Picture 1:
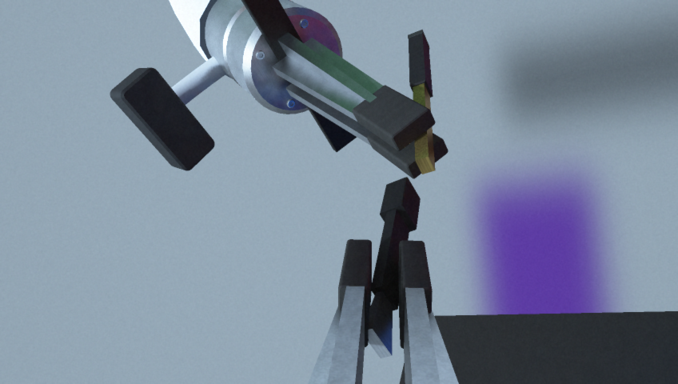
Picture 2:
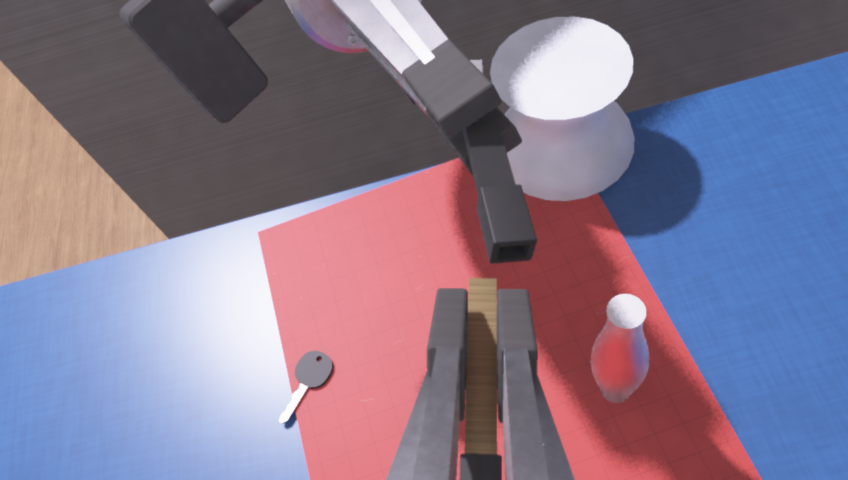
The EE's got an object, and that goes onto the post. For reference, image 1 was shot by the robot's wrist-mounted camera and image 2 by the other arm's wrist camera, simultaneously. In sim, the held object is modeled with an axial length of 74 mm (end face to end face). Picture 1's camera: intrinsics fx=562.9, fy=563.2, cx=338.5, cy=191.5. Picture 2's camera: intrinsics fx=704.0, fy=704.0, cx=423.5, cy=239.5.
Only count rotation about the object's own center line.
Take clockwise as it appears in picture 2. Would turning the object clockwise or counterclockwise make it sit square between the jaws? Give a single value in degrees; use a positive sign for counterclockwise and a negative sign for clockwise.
29
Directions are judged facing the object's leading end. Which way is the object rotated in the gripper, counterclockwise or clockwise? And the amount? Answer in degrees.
Clockwise, 29 deg
